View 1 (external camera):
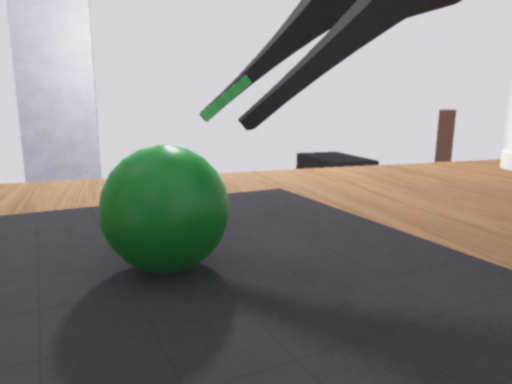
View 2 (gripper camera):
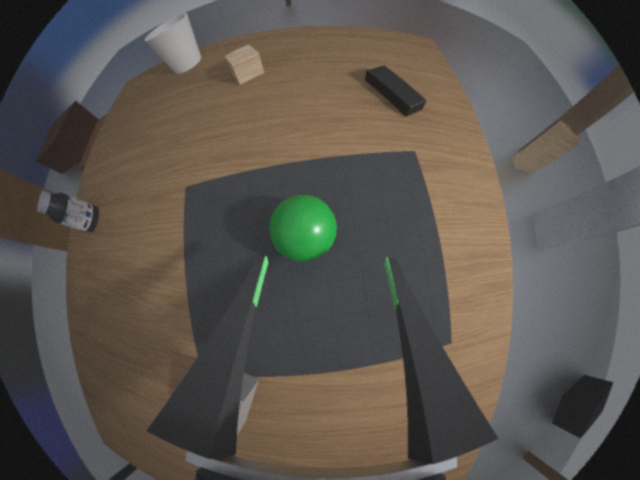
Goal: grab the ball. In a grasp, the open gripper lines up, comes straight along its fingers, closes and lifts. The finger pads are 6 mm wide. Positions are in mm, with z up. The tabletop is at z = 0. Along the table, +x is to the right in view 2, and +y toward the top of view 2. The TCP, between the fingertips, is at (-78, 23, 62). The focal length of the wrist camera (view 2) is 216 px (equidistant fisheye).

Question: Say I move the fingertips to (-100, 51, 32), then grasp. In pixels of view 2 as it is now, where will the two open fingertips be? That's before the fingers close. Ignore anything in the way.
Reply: (252, 226) and (346, 226)

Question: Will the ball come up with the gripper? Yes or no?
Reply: Yes

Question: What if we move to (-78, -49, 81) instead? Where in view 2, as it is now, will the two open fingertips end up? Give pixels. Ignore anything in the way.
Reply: (261, 377) and (390, 379)

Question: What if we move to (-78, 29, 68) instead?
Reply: (265, 247) and (387, 249)

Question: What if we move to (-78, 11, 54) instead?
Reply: (270, 278) and (382, 279)

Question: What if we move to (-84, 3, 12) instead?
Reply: (275, 286) and (363, 287)

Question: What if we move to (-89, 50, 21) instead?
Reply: (268, 230) and (358, 231)

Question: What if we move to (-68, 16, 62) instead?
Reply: (283, 270) and (401, 270)

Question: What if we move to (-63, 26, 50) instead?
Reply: (293, 256) and (400, 257)
